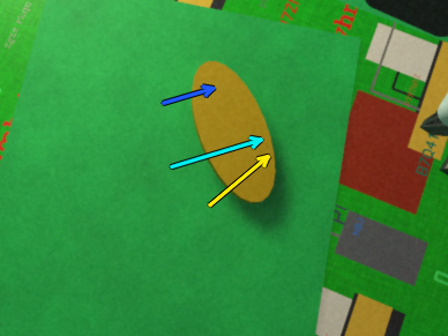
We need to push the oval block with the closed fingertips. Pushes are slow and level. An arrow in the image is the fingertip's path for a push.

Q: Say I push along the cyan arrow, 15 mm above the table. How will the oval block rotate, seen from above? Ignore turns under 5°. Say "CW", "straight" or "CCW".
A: CCW
